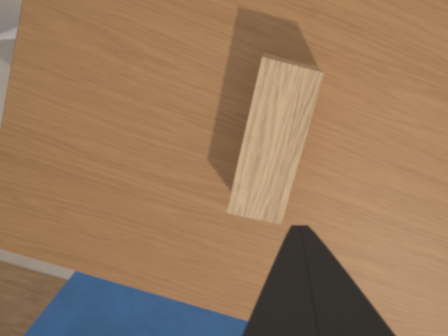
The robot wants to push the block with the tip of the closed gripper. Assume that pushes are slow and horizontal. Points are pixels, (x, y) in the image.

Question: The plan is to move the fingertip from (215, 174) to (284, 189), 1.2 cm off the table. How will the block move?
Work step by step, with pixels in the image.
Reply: In the image, it goes mostly right.
The center of mass is at (272, 139).
The push's line passes below the center of mass.
Pushing right, below the center of mass, turns it counterclockwise.
Answer: It slides, and turns counterclockwise by about 40° (seen from above).
